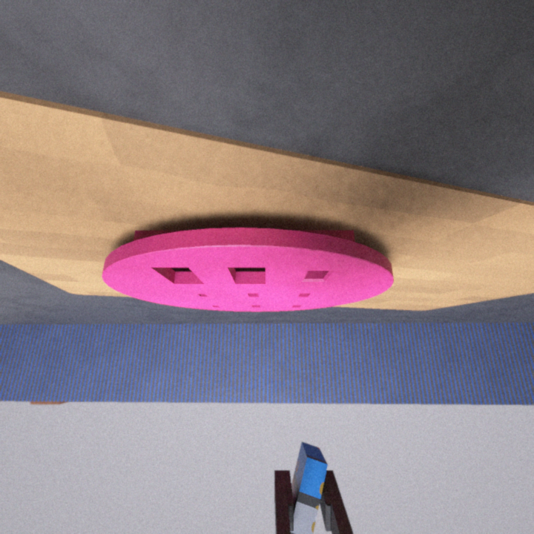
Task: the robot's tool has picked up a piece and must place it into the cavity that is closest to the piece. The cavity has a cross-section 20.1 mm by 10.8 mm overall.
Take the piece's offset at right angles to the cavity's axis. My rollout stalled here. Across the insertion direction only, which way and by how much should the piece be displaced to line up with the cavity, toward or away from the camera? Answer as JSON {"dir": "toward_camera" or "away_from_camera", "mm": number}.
{"dir": "away_from_camera", "mm": 11.3}

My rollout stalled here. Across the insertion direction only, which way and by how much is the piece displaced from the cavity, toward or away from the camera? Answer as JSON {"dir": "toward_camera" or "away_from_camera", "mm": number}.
{"dir": "toward_camera", "mm": 11.3}

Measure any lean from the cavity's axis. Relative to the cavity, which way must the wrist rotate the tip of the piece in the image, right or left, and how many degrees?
Left, 17 degrees

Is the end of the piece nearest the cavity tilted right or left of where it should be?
right

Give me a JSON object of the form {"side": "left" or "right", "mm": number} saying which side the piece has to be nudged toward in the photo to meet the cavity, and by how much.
{"side": "right", "mm": 5.7}

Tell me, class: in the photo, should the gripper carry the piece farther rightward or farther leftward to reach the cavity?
It should carry it farther rightward.

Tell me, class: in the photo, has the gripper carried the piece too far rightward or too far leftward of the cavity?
It has carried it too far leftward.
